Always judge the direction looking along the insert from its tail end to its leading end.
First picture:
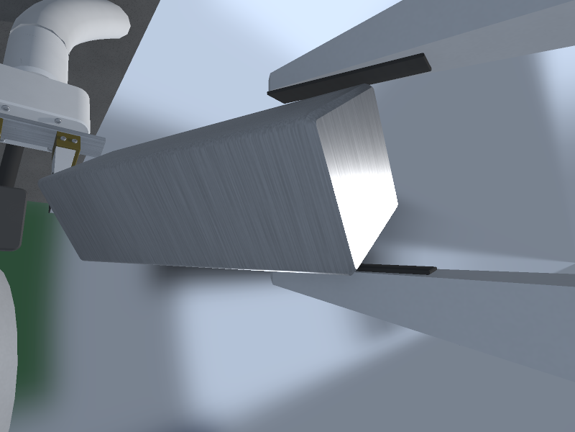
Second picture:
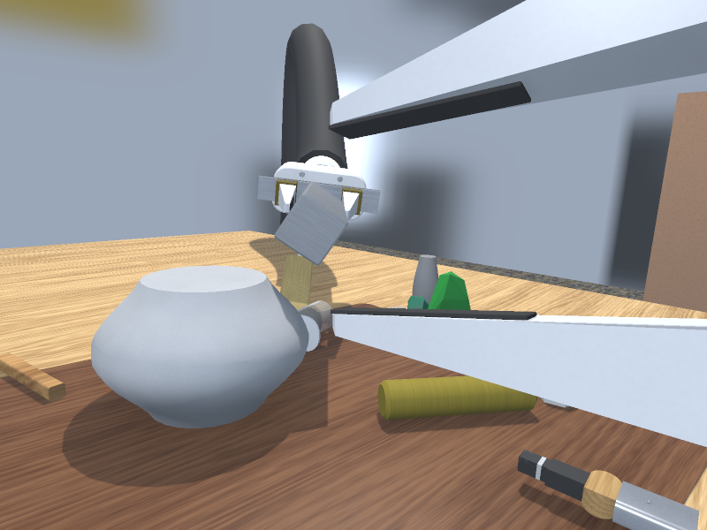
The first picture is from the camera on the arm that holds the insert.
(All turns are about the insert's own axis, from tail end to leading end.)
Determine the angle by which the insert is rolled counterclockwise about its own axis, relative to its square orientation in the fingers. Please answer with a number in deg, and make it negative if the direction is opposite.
28
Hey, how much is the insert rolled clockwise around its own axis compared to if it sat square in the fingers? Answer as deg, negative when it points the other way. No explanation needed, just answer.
-28
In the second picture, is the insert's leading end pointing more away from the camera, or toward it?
toward
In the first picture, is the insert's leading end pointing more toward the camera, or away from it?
away
